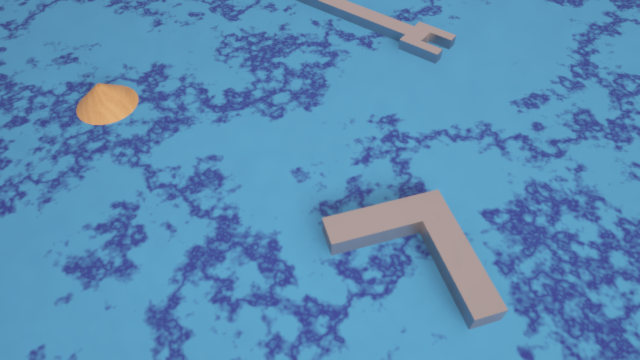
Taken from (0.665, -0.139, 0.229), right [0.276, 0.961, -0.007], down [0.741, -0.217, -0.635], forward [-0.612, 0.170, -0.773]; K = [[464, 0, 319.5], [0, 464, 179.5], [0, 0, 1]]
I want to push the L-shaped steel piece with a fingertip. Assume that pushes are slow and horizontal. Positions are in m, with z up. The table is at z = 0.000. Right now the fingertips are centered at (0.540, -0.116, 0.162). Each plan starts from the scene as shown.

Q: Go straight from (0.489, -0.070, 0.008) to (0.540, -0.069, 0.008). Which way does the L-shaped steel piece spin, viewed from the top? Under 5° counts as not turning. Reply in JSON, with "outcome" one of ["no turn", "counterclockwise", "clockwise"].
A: {"outcome": "counterclockwise"}

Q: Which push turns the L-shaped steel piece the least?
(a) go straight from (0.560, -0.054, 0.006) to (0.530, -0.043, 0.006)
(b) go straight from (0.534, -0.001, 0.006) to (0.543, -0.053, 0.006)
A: (a)
